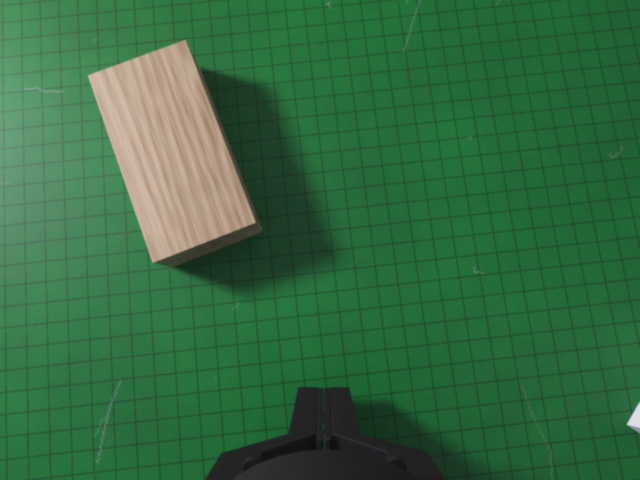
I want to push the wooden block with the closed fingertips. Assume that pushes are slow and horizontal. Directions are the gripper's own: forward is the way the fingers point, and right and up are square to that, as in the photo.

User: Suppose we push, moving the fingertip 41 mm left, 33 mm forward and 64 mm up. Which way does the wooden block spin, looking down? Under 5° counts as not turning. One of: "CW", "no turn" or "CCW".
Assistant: no turn
